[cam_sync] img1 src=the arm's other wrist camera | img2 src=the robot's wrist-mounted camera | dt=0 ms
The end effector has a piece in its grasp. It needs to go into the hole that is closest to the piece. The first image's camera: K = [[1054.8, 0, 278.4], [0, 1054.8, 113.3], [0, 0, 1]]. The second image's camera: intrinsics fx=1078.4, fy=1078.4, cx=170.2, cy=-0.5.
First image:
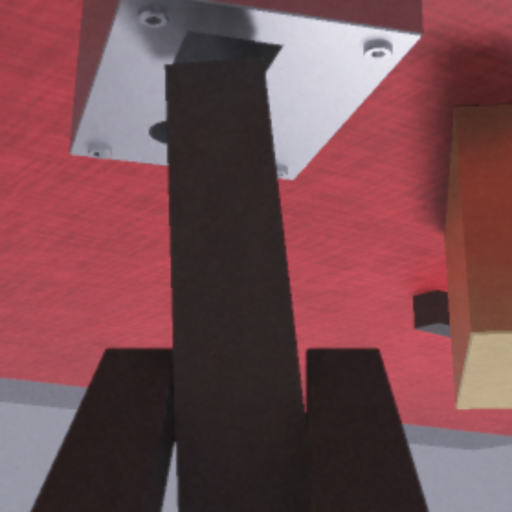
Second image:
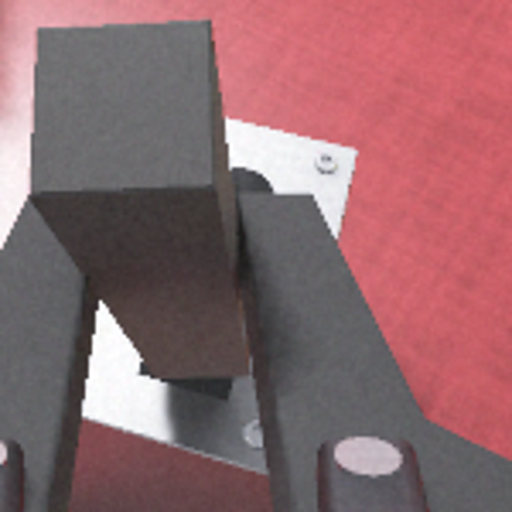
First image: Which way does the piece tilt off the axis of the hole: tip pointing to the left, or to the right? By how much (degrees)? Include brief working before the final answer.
Tip at [217, 92]
50 mm back along its center line: [237, 375]
If it were straight, that would be at [207, 411]
The difference has a component of 28.4 px to the right
At about 7.37 px/mm, that's 28.4 / 7.37 = 3.9 mm
Its rear end leans asin(3.9 / 50) = 4° that way, so its tip points to the left
Answer: left, 4°
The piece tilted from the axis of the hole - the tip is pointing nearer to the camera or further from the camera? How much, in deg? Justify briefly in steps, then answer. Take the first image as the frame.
If it were straight, the piece would be seen about 64° from end-on
It's seen about 48° from end-on
Its rear end leans 64 - 48 = 16° nearer to the camera, so its tip points further from the camera
Answer: further, 16°
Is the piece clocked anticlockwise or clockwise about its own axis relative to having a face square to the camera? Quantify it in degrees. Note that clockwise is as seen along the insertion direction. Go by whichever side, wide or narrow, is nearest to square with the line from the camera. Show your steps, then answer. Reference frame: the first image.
Across its tip, its midline runs from [169, 96] to [264, 88]
Square to the camera, that would run from [169, 96] to [264, 89]
So it's rolled about 0°
Answer: 0°
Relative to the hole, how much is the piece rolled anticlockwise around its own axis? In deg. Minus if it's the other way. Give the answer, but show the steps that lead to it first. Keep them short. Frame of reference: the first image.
Across its tip, its midline runs from [169, 96] to [264, 88]
Matched to the hole, that would run from [169, 86] to [263, 98]
So it's rolled about 17° anticlockwise
Answer: +17
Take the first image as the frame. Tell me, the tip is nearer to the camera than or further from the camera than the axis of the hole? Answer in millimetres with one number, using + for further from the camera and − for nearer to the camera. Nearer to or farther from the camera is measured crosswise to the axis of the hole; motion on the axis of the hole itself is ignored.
-0.1
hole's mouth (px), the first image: [224, 60]
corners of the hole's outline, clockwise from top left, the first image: [187, 30], [284, 45], [257, 86], [167, 74]
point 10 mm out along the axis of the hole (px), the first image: [222, 115]
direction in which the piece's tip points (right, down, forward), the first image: [-0.09, -0.75, 0.66]
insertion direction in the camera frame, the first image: [0.00, -0.91, 0.42]
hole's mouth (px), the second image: [195, 344]
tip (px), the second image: [201, 329]
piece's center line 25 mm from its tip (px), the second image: [190, 296]
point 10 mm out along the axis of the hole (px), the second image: [196, 316]
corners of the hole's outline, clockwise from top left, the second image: [164, 292], [251, 316], [227, 401], [136, 374]
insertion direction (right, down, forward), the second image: [0.00, 0.70, 0.72]
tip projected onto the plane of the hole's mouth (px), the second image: [200, 345]
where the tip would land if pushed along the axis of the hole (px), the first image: [218, 59]
